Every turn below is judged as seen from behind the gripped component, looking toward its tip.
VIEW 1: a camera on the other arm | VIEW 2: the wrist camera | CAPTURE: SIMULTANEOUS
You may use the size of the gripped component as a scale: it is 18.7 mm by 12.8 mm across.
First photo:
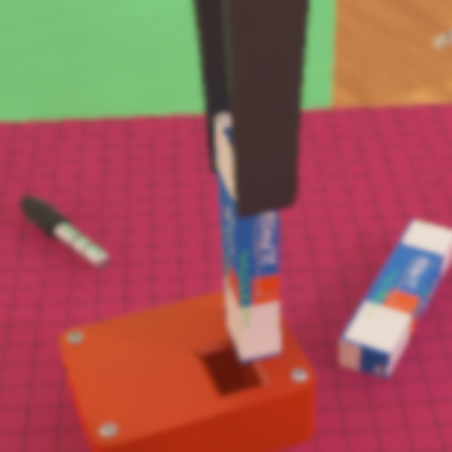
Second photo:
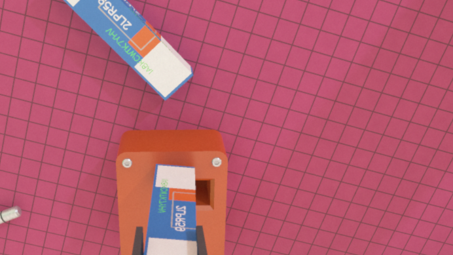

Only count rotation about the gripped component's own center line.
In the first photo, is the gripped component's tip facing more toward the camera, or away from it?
Away

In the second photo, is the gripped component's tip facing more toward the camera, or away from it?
Away

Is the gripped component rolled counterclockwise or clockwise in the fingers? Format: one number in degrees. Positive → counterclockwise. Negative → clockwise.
-5
